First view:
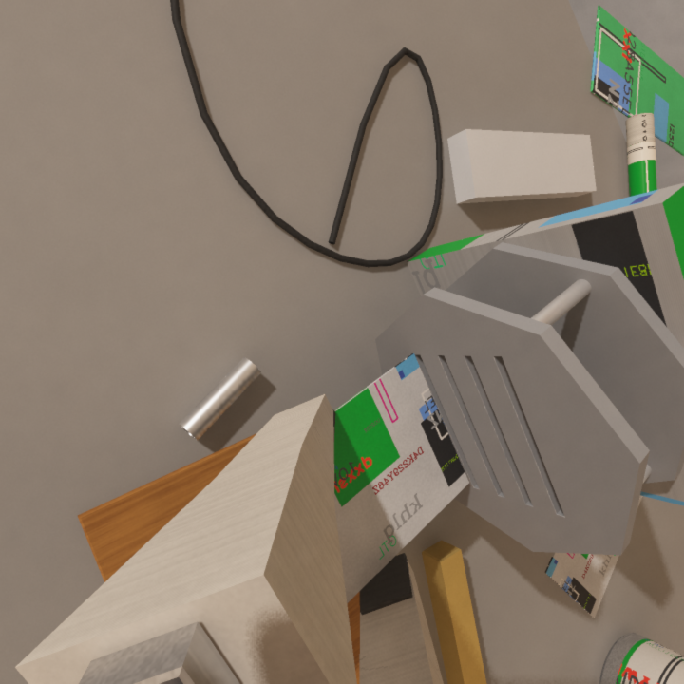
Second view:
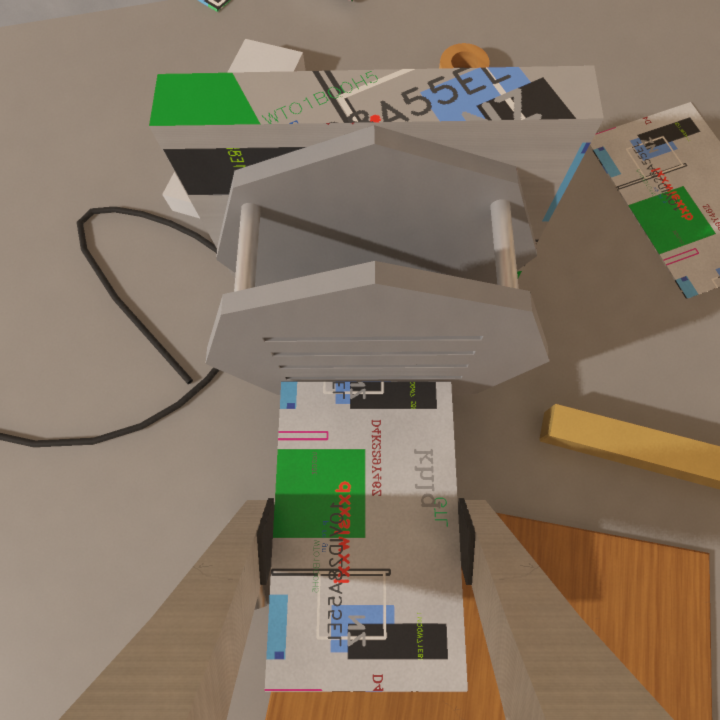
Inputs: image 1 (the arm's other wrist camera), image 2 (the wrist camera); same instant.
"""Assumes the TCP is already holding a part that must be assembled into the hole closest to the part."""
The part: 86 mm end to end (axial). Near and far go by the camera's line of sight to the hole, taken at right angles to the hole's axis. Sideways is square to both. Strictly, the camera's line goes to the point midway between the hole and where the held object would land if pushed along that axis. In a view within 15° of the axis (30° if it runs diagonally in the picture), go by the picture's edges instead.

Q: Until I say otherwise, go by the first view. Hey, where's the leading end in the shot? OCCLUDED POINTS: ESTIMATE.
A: (442, 420)

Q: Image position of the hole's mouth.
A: (448, 424)

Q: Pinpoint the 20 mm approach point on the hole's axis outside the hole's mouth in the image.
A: (408, 458)

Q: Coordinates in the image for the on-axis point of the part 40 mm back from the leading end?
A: (358, 492)

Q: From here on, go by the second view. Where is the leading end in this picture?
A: (366, 381)

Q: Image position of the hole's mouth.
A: (373, 377)

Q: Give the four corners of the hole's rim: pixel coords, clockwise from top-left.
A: (285, 377), (462, 376), (460, 378), (286, 379)

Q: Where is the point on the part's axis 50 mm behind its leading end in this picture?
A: (366, 547)

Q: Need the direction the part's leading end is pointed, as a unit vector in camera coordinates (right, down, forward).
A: [0.00, -0.95, 0.32]

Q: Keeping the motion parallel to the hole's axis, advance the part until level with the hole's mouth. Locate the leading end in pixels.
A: (366, 378)

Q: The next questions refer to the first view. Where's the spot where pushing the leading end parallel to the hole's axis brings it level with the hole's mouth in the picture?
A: (444, 418)

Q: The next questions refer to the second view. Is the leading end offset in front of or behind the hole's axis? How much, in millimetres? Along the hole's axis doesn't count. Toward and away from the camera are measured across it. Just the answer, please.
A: Behind, 0.7 mm

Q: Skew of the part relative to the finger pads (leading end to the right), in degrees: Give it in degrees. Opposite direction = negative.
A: 0

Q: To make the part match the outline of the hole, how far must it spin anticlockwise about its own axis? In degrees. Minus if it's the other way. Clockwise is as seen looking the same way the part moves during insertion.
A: 1

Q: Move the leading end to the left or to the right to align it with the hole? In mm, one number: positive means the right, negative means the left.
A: 2.3

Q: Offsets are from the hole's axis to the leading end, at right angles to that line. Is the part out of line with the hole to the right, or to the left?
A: left
